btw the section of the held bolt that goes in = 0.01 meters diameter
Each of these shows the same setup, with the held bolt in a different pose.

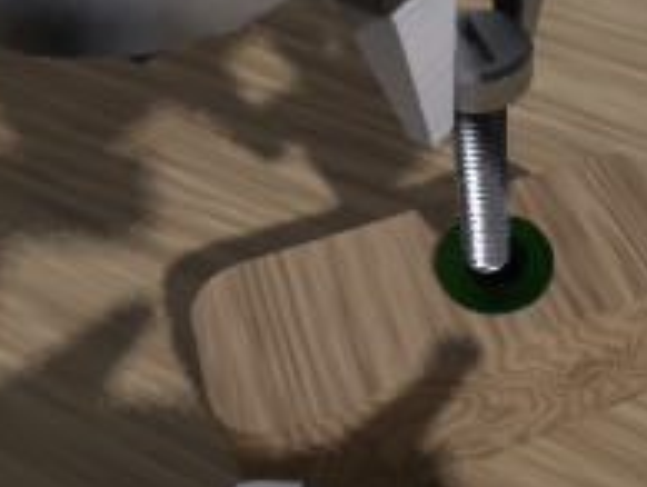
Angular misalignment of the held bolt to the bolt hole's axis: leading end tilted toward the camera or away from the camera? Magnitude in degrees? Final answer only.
toward, 0.7°

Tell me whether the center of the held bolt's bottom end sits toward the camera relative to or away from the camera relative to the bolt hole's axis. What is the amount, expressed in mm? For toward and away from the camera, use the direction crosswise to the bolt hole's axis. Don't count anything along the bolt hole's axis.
away, 0.9 mm

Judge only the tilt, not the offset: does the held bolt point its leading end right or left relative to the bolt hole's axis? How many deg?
right, 2.0°
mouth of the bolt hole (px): (495, 258)
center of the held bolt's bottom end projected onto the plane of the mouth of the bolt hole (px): (485, 254)

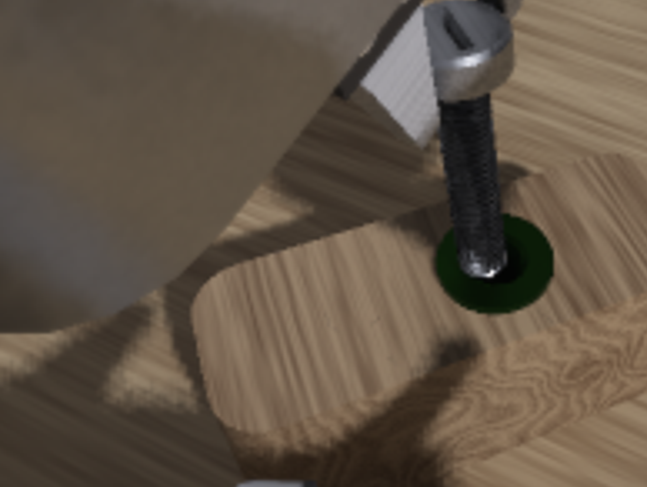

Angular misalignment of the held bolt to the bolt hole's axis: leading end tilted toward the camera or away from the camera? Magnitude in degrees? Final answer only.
toward, 4.3°

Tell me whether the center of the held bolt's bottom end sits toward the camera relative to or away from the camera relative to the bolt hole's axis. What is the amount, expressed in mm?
toward, 2.3 mm

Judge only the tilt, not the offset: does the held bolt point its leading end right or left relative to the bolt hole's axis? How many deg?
right, 4.9°
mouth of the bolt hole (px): (495, 258)
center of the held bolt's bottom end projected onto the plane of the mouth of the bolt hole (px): (482, 267)

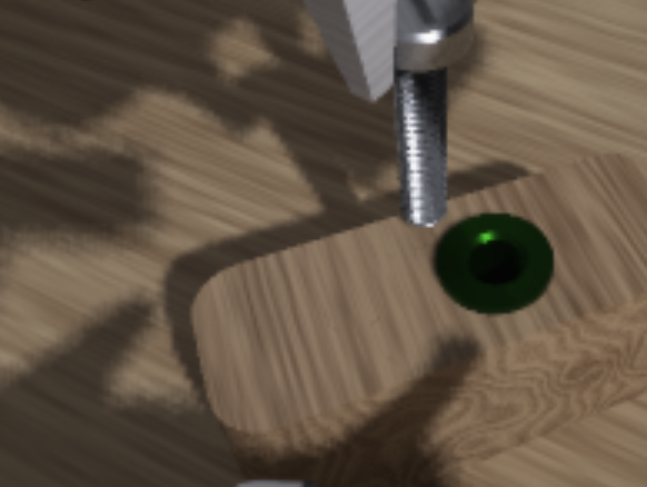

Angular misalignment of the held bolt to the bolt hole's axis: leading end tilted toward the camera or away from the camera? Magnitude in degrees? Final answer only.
away, 1.2°

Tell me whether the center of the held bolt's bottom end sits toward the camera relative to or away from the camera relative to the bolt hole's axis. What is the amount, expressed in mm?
away, 13.4 mm

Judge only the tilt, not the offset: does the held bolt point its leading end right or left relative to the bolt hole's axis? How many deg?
left, 1.6°
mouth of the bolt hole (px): (495, 258)
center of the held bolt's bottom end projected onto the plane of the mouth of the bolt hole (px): (424, 211)

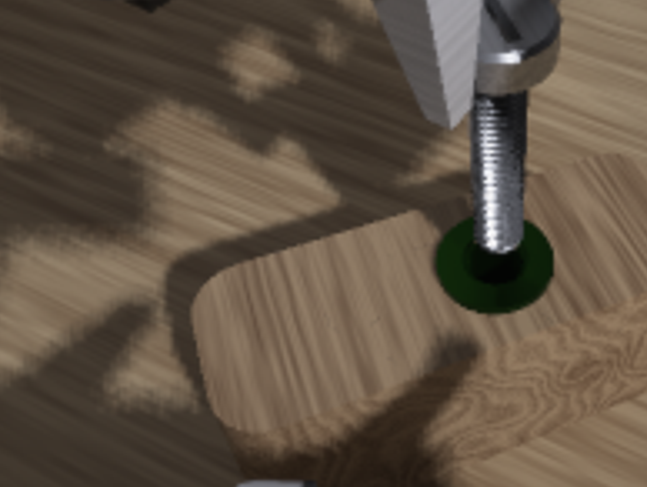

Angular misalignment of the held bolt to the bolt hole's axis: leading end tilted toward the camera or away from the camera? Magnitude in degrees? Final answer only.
away, 3.3°

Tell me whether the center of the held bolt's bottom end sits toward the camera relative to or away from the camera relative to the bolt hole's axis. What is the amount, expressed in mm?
toward, 1.9 mm

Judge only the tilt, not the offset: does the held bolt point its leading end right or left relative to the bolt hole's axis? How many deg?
right, 0.8°
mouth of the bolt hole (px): (495, 258)
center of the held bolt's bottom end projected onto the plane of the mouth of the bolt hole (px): (497, 265)
